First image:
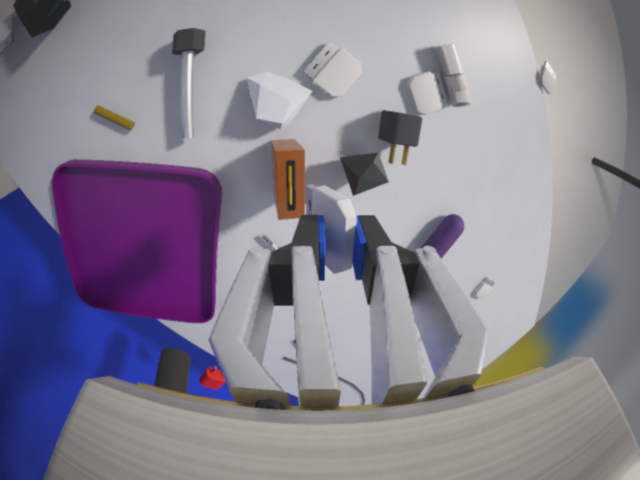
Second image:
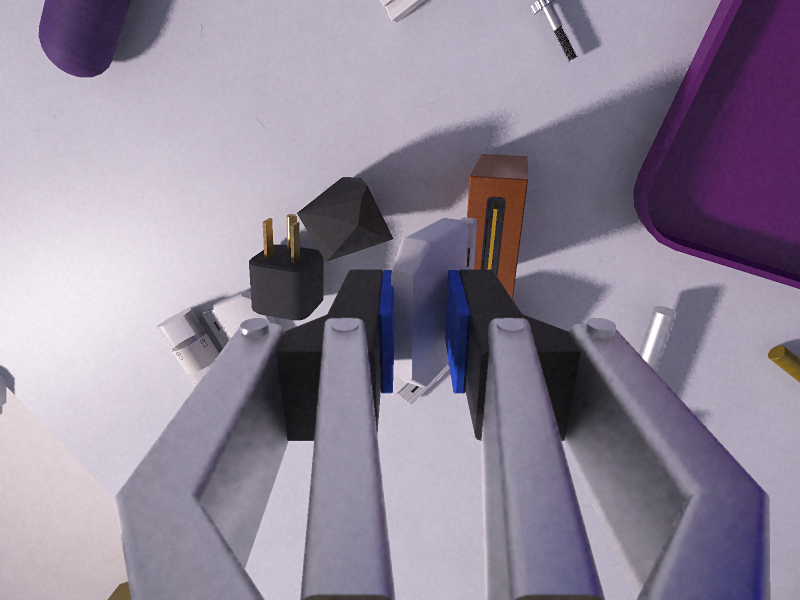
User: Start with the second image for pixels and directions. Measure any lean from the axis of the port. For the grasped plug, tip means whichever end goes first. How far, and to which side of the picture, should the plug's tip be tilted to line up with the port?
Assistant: 17° to the left
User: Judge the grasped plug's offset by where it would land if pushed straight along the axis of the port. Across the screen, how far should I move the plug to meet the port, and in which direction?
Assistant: 5 mm to the right
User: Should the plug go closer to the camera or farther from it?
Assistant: Farther
